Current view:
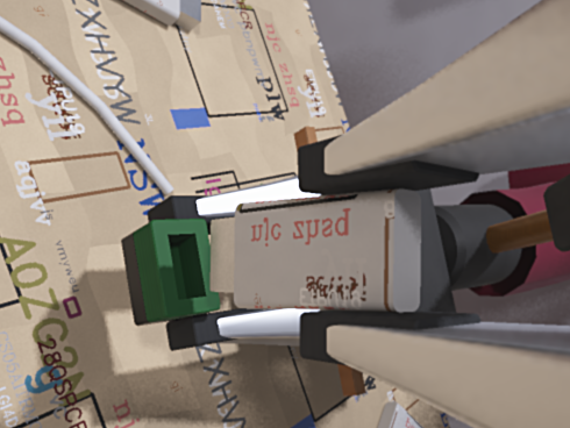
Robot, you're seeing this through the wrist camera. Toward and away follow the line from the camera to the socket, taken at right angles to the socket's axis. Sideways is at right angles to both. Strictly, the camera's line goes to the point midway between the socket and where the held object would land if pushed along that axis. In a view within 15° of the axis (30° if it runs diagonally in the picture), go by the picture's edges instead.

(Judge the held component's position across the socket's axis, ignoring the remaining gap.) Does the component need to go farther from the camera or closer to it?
Closer to the camera, by 1.2 mm.

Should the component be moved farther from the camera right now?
No

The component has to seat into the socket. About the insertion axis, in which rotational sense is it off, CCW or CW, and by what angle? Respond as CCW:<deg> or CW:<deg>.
CW:5.4

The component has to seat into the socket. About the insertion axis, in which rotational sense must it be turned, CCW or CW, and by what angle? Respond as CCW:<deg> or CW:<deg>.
CCW:5.4

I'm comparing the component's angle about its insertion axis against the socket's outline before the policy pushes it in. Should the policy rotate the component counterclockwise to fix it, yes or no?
Yes.

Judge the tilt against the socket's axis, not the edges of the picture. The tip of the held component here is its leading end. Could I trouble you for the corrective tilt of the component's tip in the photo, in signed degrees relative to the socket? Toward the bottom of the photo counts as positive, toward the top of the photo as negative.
+10.8°

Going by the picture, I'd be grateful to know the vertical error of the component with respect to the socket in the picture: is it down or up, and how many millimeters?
Down, 1.4 mm

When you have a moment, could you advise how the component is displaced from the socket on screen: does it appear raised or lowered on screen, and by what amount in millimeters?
Lowered, 1.4 mm

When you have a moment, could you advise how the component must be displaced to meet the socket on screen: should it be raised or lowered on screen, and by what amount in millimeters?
Raised, 1.4 mm
